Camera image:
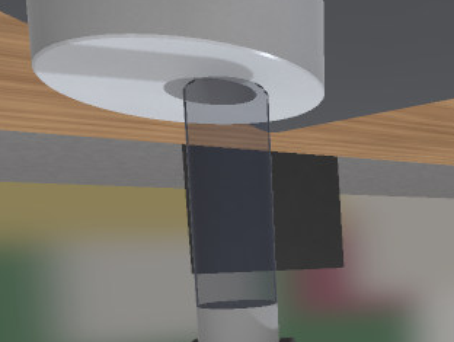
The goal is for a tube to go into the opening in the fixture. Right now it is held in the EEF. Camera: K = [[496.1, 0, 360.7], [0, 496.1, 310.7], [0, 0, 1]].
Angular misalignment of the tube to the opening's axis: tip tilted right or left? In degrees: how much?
left, 1°
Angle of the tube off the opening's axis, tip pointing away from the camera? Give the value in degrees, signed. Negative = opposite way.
0
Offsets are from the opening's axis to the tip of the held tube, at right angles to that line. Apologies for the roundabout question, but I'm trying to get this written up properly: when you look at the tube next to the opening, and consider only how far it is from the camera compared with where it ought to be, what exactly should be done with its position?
Move it farther from the camera
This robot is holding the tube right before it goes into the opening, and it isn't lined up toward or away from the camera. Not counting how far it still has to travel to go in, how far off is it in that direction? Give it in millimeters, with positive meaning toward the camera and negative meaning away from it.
+14 mm
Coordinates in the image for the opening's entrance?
[211, 92]
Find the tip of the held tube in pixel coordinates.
[226, 89]
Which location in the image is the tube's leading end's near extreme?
[226, 76]
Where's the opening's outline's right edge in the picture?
[256, 95]
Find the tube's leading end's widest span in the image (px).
77 px
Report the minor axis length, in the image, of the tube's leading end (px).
23 px
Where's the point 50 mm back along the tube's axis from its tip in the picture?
[238, 319]
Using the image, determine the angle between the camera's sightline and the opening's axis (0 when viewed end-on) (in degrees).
74°
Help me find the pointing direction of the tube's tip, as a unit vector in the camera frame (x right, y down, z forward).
[-0.02, -0.99, -0.13]
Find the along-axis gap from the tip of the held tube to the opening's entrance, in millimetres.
3 mm
